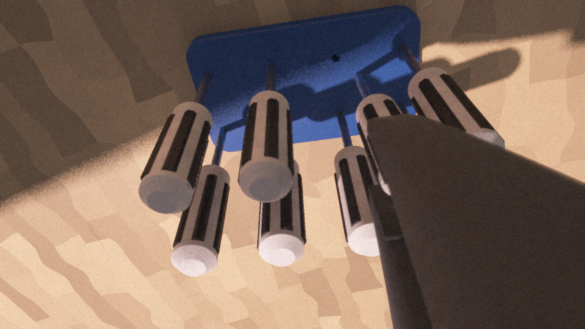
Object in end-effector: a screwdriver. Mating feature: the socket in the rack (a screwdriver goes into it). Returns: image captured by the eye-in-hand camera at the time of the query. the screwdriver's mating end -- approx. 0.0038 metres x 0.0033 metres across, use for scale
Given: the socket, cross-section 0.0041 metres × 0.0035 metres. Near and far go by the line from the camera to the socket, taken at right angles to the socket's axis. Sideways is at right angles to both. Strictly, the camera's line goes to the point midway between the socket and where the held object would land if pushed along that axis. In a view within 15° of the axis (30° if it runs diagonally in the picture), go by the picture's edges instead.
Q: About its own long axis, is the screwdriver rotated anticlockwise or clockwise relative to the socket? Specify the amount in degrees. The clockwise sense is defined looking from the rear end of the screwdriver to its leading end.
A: Can't tell exactly from this view: probably between 6° clockwise and 23° anticlockwise. I'd look again from closer, or from another side.
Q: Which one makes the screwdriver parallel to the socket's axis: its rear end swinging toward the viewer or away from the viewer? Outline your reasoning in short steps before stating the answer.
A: Leading end at [357, 76]
30 mm back along its center line: [370, 101]
If it were straight, that would be at [370, 109]
The difference has a component of 7.6 px toward the viewer
At about 2.31 px/mm, that's 7.6 / 2.31 = 3.3 mm
Its rear end leans asin(3.3 / 30) = 6° that way, so its leading end points away from the viewer
Answer: away
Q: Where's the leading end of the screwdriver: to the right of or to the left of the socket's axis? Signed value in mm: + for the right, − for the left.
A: 6.2
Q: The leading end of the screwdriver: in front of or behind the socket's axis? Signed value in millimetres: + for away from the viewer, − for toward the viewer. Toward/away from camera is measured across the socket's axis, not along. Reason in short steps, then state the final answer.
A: Leading end at [357, 76], socket at [335, 58]
Gap along the axis ≈ 0.3 mm
Pushed straight in, it lands at [357, 76]
Its miss has a component of 25.0 px away from the viewer
Scale that way ≈ 2.14 px/mm
Offset = 25.0 / 2.14 = 11.7 mm
Answer: 11.7
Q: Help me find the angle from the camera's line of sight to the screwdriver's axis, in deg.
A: 20°
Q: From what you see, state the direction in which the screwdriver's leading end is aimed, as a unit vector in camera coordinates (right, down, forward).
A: [-0.01, -0.50, 0.87]
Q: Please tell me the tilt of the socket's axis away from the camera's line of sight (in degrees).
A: 22°
